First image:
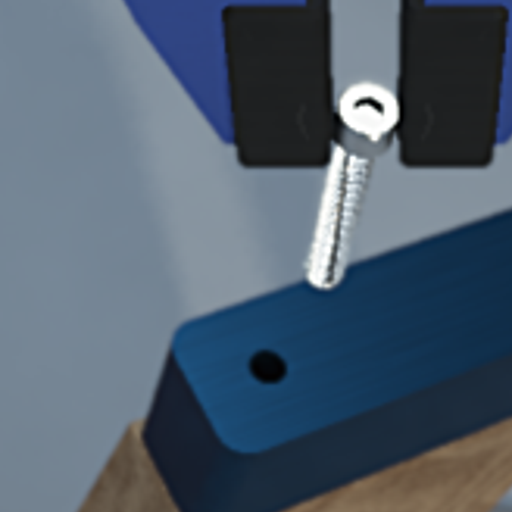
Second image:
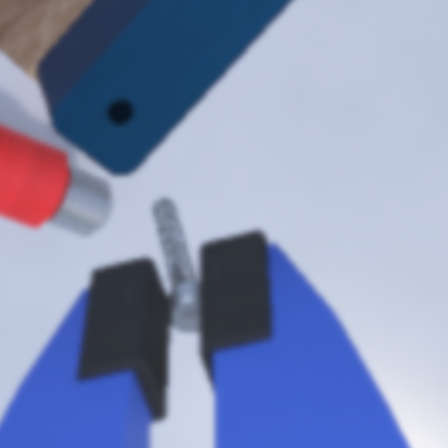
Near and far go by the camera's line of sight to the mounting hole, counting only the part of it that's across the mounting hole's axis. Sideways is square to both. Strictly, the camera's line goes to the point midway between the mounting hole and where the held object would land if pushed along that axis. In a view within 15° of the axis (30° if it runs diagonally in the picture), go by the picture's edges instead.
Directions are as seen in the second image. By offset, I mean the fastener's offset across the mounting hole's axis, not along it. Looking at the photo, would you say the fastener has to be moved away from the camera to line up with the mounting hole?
No

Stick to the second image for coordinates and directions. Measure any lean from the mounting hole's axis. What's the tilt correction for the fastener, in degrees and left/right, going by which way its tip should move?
5° left

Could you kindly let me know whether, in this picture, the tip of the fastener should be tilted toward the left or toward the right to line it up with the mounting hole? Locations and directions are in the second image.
The tip should be tilted toward the left.
